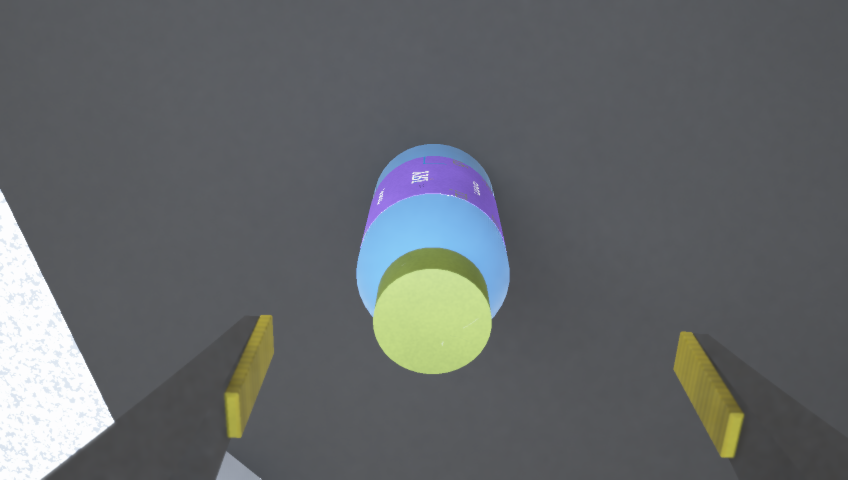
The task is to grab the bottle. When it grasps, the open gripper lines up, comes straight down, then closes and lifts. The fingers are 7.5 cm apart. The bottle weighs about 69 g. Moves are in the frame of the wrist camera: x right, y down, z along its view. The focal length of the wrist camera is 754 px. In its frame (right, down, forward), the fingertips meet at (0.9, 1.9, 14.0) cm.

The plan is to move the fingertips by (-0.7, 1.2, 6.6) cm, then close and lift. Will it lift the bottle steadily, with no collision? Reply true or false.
false
